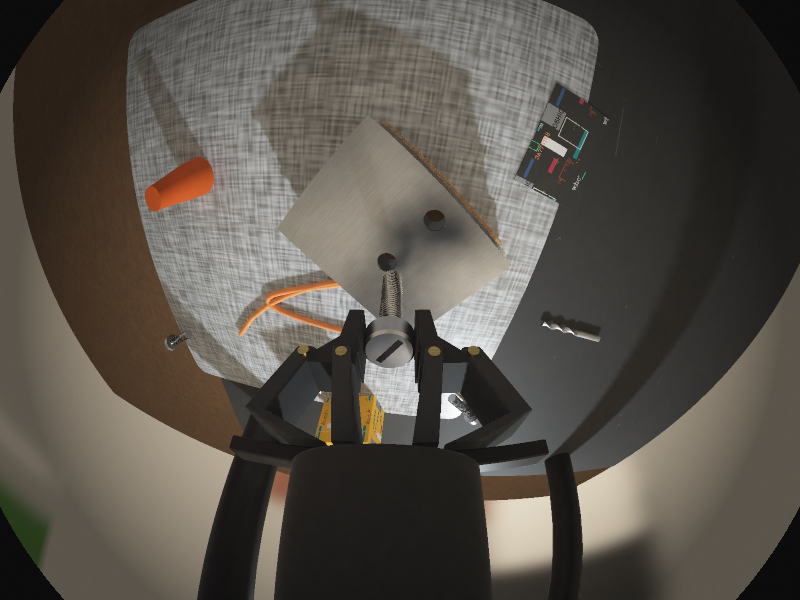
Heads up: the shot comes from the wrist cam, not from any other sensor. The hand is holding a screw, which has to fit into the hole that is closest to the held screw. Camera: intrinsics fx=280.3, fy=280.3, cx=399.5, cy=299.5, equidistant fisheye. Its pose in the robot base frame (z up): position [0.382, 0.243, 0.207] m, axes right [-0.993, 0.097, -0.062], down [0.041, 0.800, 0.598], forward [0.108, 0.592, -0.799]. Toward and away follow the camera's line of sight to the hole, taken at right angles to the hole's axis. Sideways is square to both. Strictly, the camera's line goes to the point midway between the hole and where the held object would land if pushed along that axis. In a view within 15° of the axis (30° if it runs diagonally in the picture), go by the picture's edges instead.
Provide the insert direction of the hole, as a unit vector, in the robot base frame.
[-0.08, 0.09, -0.99]
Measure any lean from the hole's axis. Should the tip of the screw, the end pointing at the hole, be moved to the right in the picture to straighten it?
Yes
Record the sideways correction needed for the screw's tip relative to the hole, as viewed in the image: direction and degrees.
Right, 8°
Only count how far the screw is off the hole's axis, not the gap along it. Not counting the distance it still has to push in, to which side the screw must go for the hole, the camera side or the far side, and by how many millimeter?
To the camera side, 3 mm.
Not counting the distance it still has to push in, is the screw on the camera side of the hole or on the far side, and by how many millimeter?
On the far side, 3 mm.
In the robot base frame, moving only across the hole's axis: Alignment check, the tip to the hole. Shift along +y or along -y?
-y
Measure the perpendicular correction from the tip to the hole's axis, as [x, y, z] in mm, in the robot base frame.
[5.1, -5.5, -0.9]
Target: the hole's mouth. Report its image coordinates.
(387, 262)
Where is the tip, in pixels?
(392, 278)
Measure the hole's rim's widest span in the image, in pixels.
21
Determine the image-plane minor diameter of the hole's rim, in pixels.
18
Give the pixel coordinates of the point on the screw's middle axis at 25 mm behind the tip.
(391, 299)
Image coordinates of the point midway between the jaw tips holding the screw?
(390, 326)
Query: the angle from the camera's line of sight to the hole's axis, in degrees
27
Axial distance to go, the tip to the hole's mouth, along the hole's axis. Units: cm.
1.1 cm
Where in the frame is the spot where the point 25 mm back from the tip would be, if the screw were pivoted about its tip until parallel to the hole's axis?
(384, 298)
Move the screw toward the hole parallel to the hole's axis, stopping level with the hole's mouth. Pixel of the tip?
(395, 270)
